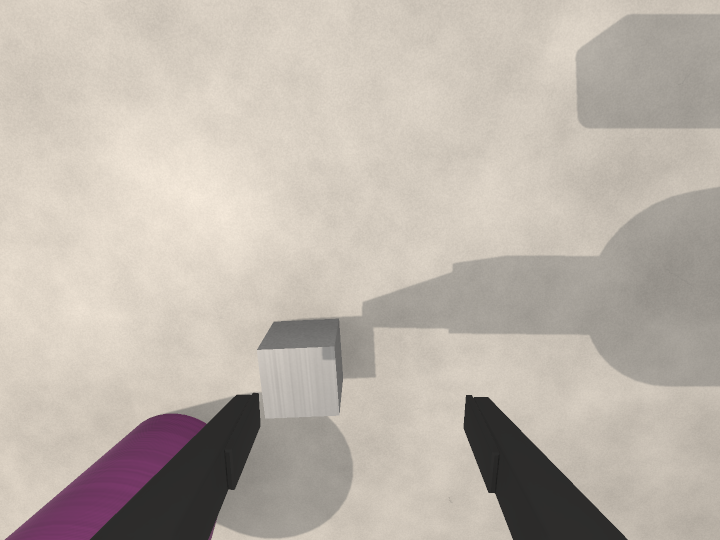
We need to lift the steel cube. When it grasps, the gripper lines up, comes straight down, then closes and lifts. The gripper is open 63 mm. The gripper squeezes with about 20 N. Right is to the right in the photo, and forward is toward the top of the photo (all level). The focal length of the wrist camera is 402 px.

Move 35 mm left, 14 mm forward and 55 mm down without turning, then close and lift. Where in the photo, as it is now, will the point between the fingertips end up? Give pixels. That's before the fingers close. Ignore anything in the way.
(281, 306)

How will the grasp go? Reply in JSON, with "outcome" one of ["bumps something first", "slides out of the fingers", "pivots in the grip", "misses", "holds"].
{"outcome": "misses"}

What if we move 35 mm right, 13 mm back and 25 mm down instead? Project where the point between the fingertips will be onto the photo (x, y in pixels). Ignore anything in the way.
(456, 403)

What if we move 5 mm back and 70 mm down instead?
(362, 335)

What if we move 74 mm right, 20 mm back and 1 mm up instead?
(596, 469)
